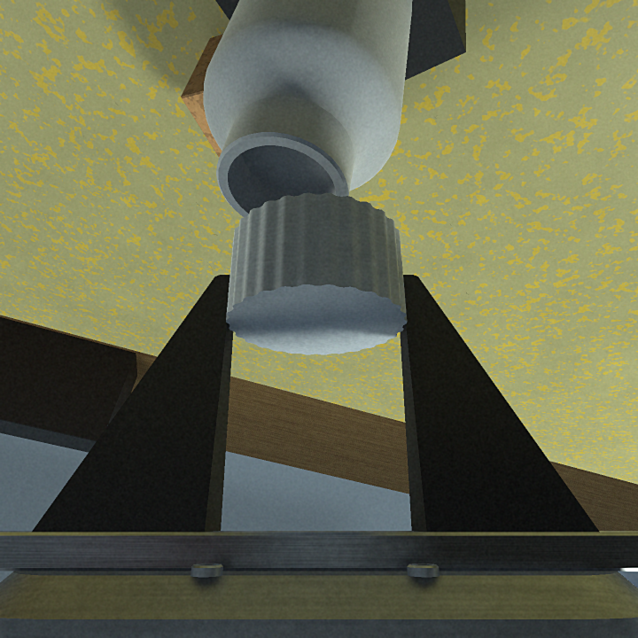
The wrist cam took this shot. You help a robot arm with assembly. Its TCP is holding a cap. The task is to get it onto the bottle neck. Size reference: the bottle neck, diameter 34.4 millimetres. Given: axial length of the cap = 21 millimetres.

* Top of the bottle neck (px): [281, 191]
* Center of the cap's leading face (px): [316, 245]
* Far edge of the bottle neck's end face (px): [274, 231]
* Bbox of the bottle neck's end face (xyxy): [218, 136, 344, 234]
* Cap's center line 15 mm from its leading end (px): [316, 301]
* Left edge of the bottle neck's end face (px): [218, 174]
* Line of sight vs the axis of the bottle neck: 46.0°
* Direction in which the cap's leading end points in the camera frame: [0.00, -0.91, 0.41]
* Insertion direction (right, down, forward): [0.15, -0.85, 0.51]
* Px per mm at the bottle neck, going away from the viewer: 2.8
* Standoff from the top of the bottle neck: 14.7 mm
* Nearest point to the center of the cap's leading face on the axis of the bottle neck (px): [269, 234]
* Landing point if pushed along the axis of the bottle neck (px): [325, 201]
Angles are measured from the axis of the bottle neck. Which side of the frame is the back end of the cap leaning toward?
Right
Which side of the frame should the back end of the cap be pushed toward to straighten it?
Left
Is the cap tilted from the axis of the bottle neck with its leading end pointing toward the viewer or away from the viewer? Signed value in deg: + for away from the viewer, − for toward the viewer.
-5.3
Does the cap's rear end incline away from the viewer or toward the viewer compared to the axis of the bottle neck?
Away
